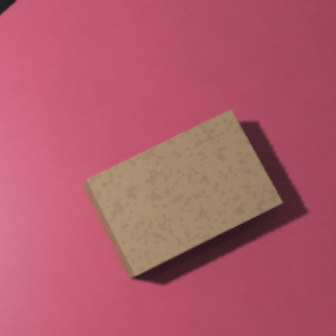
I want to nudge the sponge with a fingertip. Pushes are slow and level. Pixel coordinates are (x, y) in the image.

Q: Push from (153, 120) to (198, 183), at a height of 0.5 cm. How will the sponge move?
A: It slides, and turns clockwise by about 30° (seen from above).
